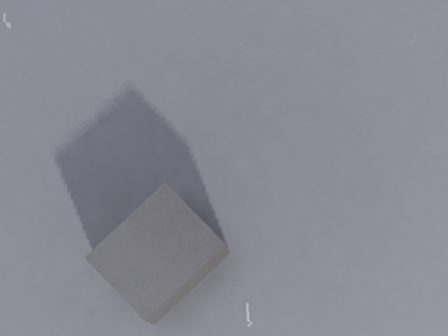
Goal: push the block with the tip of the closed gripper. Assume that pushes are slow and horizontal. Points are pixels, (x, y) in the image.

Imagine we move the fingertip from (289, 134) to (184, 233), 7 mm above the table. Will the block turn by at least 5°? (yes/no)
no
